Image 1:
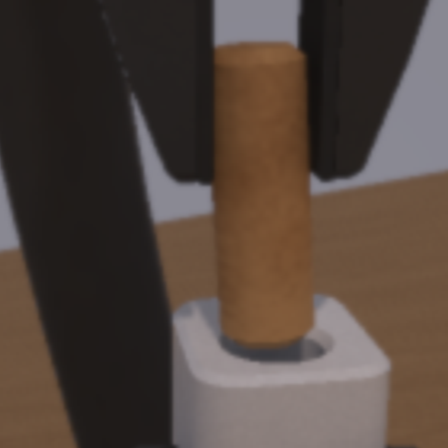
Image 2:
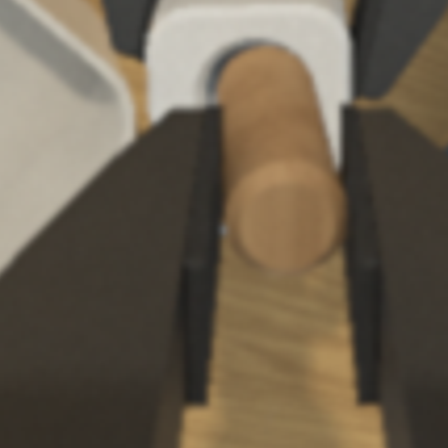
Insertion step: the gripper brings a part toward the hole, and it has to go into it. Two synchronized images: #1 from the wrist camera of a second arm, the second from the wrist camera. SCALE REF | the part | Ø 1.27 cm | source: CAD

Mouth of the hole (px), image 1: (276, 341)
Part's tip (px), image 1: (268, 335)
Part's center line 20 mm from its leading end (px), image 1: (260, 190)
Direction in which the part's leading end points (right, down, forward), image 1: [0.04, 0.95, 0.30]
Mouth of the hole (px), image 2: (254, 95)
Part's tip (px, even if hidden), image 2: (265, 89)
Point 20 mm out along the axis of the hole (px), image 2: (251, 159)
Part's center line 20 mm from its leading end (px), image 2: (276, 152)
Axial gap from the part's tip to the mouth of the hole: 1.4 mm
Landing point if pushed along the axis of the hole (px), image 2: (266, 85)
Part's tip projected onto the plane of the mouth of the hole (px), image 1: (267, 345)
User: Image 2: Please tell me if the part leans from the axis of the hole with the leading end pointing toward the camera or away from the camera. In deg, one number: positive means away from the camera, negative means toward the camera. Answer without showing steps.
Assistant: 1
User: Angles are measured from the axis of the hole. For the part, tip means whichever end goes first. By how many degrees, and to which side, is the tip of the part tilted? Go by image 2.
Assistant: 4° to the left
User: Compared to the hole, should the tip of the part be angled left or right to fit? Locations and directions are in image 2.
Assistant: Right.
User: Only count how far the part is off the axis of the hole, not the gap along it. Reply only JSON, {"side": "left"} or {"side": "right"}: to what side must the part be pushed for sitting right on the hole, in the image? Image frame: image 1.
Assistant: {"side": "right"}
